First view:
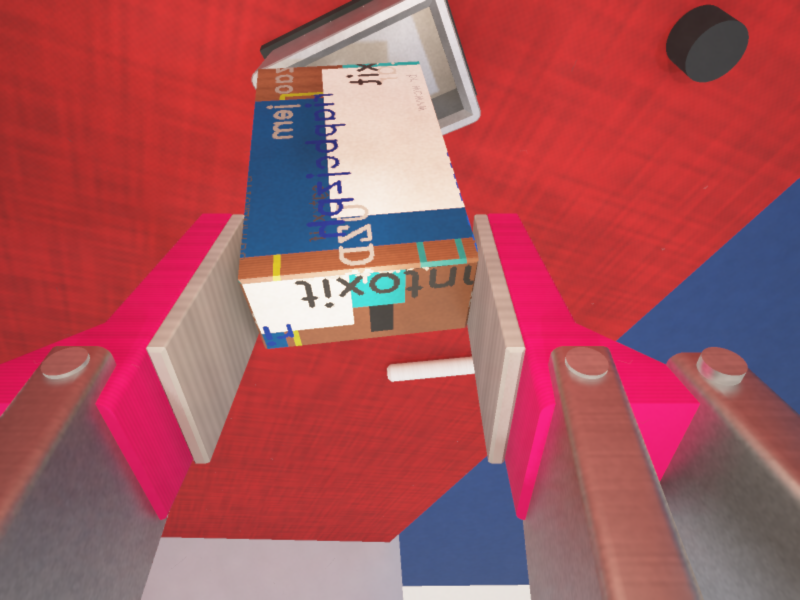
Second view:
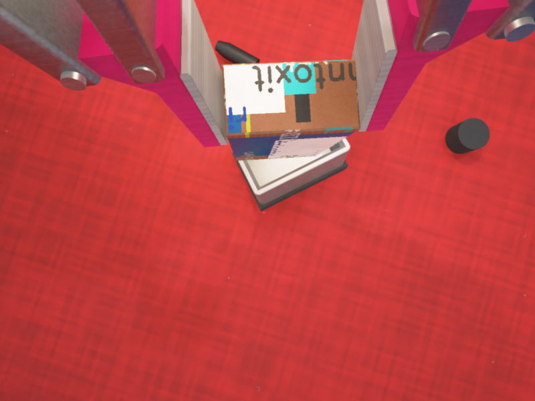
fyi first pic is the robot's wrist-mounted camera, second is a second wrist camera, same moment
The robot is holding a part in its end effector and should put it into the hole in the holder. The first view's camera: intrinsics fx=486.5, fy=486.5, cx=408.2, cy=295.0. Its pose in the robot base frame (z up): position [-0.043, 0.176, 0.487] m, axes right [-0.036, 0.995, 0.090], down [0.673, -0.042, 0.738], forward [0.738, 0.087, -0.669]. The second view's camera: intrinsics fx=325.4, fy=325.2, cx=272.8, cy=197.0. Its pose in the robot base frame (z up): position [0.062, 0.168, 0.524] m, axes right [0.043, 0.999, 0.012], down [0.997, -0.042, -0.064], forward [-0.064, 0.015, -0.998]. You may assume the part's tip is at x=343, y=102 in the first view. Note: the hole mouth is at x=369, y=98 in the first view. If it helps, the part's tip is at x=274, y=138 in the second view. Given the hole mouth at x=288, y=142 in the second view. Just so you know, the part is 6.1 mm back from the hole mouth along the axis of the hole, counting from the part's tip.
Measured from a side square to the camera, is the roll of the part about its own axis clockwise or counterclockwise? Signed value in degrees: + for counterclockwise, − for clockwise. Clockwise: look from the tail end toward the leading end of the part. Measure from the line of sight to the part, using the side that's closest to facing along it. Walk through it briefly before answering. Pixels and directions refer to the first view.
Across its leading end, its midline runs from x=269, y=106 to x=414, y=98
Square to the camera, that would run from x=269, y=107 to x=415, y=97
So it's rolled about 1° clockwise
Answer: -1
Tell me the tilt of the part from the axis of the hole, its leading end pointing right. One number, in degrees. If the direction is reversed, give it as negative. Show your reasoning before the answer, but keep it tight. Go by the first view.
Leading end at x=343, y=102
50 mm back along its center line: x=357, y=229
If it were straight, that would be at x=322, y=184
The difference has a component of 42.2 px right
At about 5.0 px/mm, that's 42.2 / 5.0 = 8.4 mm
Its tail end leans asin(8.4 / 50) = 10° that way, so its leading end points left
Answer: -10
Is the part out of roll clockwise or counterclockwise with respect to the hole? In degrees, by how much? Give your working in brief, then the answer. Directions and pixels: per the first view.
Across its leading end, its midline runs from x=269, y=106 to x=414, y=98
Matched to the hole, that would run from x=280, y=131 to x=410, y=71
So it's rolled about 23° clockwise
Answer: Clockwise, 23°
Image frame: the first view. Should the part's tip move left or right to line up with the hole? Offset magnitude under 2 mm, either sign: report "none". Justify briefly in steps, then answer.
Leading end at x=343, y=102, hole at x=369, y=98
Gap along the axis ≈ 6.1 mm
Pushed straight in, it lands at x=345, y=95
Its miss has a component of 24.1 px left
Scale that way ≈ 3.58 px/mm
Offset = 24.1 / 3.58 = 6.7 mm
Answer: Right
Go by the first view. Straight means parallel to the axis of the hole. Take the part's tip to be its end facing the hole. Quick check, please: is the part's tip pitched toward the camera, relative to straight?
Yes
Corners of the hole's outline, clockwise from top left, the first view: x=268, y=84, x=429, y=7, x=464, y=111, x=319, y=172
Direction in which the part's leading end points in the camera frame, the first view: [-0.14, -0.78, 0.61]
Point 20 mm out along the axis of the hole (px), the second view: x=287, y=127
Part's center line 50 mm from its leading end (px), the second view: x=285, y=113
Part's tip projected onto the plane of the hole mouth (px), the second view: x=275, y=142
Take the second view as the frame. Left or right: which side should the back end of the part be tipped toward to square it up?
Left
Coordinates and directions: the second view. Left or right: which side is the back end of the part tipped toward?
Right
